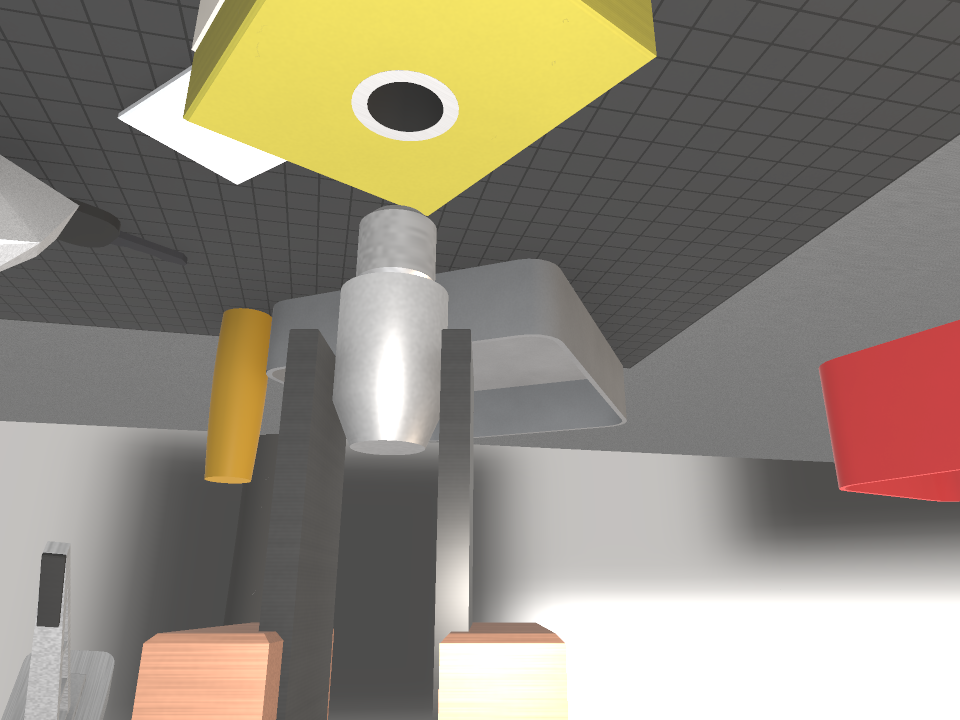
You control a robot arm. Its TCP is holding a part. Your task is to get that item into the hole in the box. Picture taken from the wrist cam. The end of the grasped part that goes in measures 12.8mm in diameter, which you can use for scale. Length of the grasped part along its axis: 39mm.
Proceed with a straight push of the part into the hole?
Yes. It's lined up and straight, so guide it straight in.
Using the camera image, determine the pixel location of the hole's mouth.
(405, 108)
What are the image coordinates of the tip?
(398, 219)
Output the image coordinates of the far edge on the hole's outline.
(404, 131)
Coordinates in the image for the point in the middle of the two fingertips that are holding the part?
(391, 355)
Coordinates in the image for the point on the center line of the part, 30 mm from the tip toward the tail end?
(390, 391)
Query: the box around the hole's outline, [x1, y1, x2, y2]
[367, 81, 443, 131]
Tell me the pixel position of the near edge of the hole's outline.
(406, 81)
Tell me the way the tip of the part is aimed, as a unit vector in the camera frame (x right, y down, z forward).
[0.00, -0.94, 0.34]
